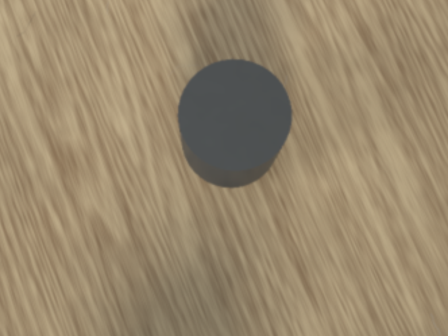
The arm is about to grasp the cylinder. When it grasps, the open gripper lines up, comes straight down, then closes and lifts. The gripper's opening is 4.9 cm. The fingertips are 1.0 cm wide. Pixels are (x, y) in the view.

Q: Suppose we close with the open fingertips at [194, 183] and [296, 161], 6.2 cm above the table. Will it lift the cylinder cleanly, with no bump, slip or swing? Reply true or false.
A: false
